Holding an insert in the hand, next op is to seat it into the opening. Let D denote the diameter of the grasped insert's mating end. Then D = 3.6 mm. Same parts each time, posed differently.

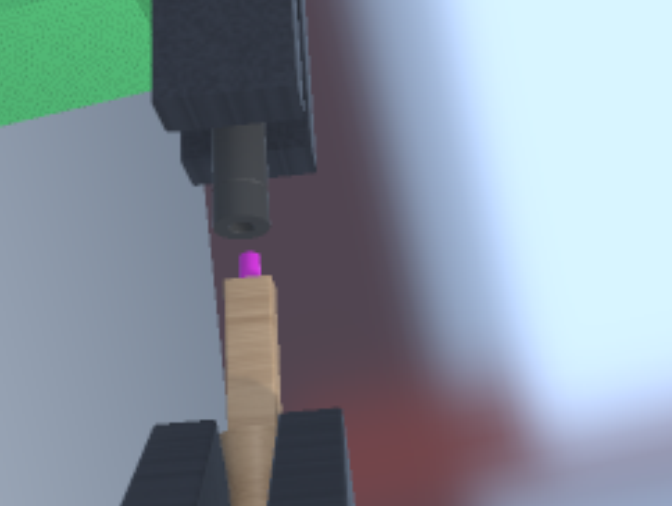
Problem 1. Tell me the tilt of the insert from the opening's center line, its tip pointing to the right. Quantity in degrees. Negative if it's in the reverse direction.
0

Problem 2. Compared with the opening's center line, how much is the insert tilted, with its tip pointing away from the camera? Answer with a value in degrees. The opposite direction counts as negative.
0

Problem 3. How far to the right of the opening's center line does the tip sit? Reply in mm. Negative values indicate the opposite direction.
1
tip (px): [249, 256]
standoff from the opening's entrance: 1 mm

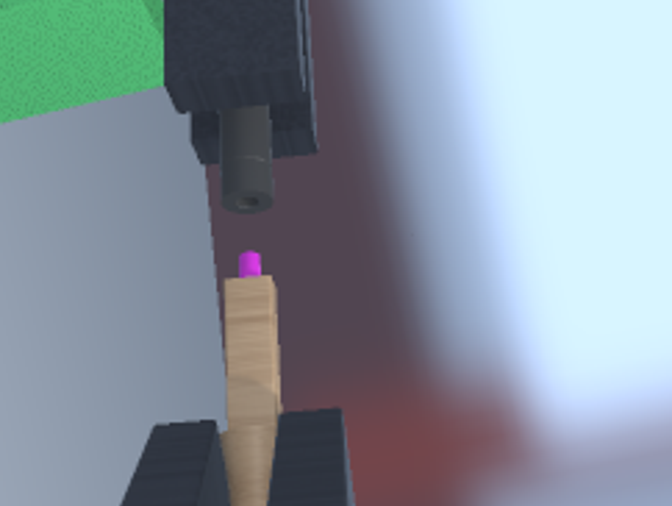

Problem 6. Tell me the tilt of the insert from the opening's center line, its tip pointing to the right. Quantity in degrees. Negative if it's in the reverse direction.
0

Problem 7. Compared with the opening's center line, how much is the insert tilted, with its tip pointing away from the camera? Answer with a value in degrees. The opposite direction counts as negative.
0

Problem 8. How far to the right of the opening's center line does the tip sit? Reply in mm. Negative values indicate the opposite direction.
0
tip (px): [249, 256]
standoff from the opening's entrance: 10 mm

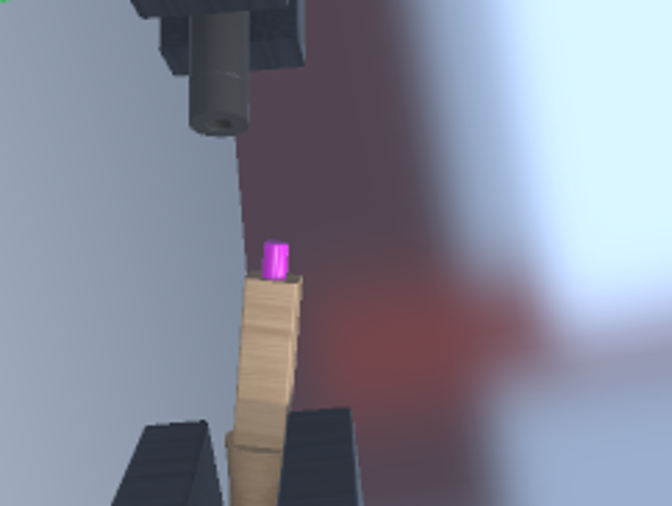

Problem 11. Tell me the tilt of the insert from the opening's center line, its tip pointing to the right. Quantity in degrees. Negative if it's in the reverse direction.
5

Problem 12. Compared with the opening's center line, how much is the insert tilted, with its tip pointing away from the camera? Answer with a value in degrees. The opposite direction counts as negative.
-28

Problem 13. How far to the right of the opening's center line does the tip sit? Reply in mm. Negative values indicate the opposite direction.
8
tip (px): [276, 242]
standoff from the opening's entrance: 19 mm

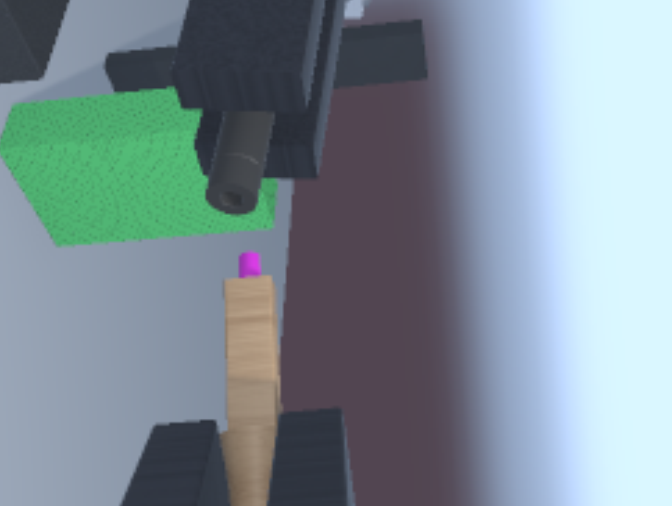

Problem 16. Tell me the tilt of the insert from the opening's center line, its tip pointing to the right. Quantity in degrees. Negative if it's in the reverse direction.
-12

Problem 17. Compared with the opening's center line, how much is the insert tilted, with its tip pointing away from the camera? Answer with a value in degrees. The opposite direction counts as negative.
-8

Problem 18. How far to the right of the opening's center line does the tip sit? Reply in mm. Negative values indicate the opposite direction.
5
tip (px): [249, 256]
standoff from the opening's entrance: 10 mm

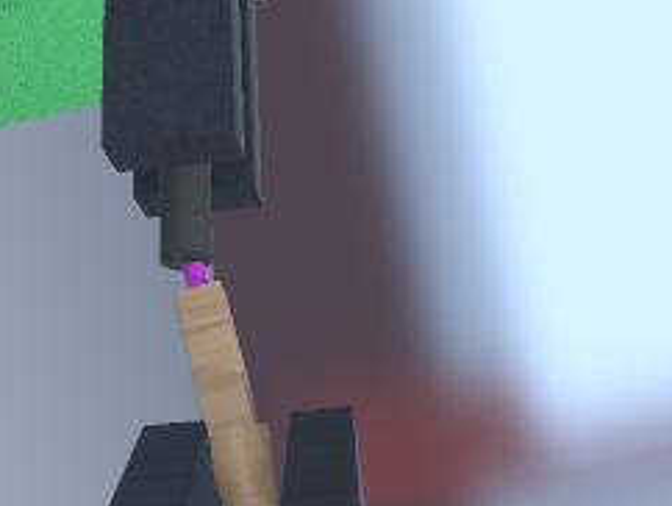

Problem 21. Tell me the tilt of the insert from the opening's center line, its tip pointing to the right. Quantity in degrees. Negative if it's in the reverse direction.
-12

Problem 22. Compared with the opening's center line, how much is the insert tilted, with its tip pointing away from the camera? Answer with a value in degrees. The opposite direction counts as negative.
3

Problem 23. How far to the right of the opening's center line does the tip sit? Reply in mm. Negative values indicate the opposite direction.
1
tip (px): [193, 266]
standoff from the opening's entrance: 3 mm

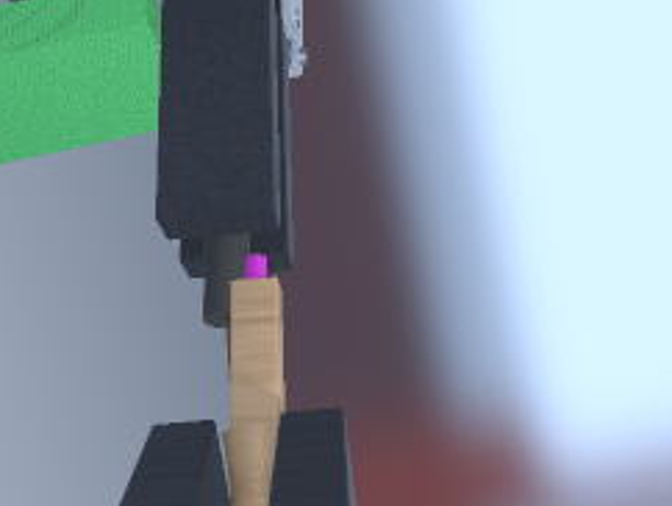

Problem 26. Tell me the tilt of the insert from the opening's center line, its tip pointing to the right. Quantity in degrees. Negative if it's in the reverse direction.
0

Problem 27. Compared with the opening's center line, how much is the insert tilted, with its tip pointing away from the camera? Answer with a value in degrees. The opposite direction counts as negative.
0

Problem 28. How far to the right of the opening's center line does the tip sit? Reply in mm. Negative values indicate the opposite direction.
5
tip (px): [256, 259]
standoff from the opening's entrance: 0 mm

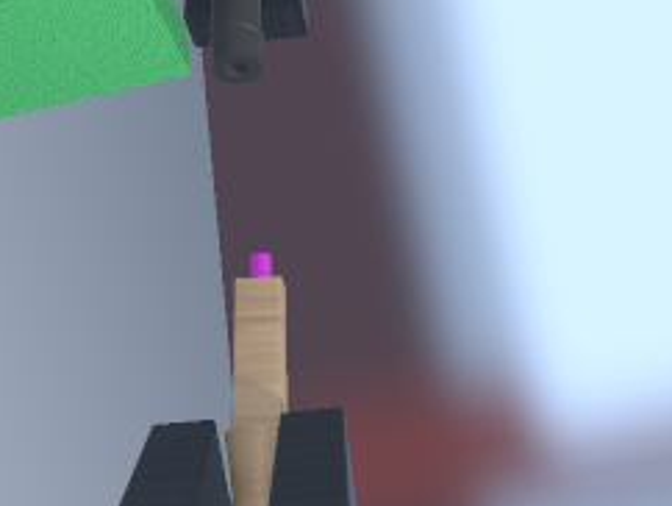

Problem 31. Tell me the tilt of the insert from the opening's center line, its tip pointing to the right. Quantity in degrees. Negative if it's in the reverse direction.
2

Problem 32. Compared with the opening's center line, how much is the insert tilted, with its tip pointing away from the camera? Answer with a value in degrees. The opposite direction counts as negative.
1

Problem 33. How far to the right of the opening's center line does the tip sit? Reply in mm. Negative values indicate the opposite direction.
3
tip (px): [260, 256]
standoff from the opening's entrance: 35 mm

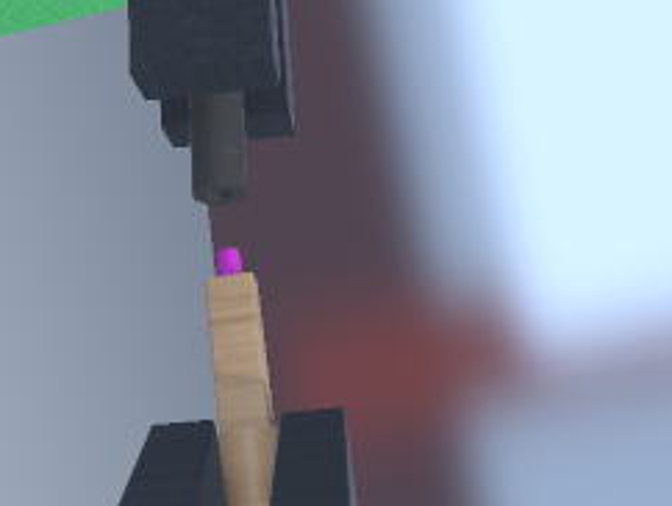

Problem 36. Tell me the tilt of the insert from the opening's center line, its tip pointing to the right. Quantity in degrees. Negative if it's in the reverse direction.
-4

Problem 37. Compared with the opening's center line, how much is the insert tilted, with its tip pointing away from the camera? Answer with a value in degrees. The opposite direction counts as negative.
1

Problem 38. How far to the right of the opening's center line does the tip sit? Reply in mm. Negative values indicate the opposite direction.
1
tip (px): [228, 251]
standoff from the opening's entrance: 9 mm
